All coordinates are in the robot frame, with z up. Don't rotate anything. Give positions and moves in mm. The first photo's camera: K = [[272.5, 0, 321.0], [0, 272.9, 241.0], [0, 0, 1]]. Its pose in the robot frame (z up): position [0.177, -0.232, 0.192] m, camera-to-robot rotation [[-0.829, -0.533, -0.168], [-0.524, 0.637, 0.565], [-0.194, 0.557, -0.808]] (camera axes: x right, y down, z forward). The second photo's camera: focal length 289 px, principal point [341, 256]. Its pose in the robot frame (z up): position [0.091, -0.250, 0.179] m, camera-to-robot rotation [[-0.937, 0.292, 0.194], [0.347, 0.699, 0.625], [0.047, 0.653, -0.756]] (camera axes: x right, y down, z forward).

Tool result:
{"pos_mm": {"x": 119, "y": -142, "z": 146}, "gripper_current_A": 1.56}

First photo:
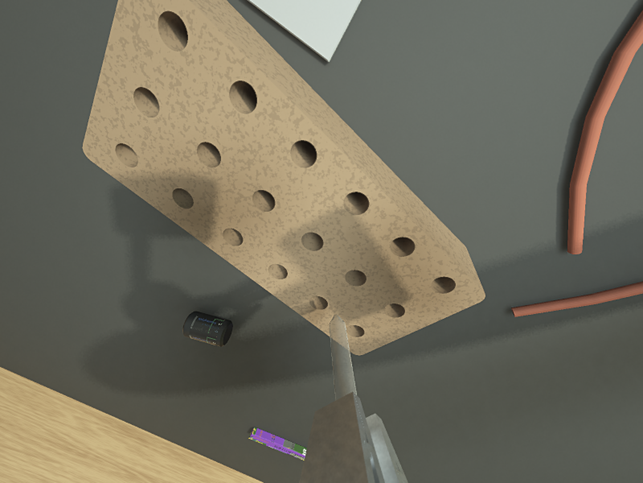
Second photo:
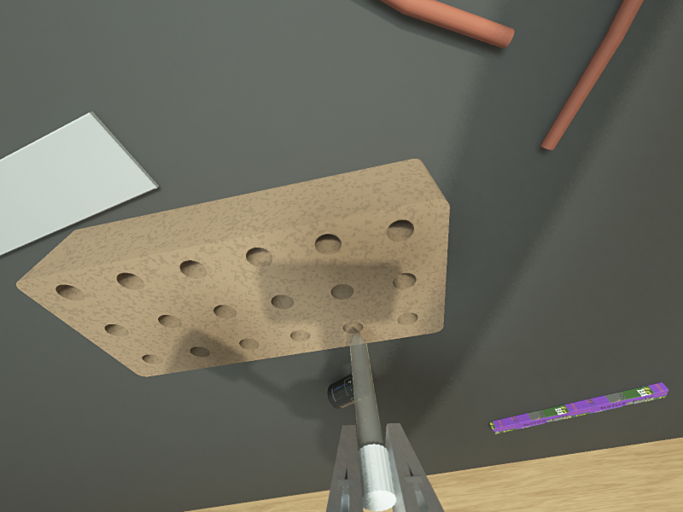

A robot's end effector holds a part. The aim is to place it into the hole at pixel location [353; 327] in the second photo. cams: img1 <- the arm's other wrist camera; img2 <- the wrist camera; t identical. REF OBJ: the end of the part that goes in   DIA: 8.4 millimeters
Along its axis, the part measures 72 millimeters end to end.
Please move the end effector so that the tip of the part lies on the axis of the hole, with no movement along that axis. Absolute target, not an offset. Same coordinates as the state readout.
{"x": 125, "y": -127, "z": 146}

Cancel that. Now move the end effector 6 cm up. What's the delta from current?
{"x": 0, "y": 0, "z": 60}
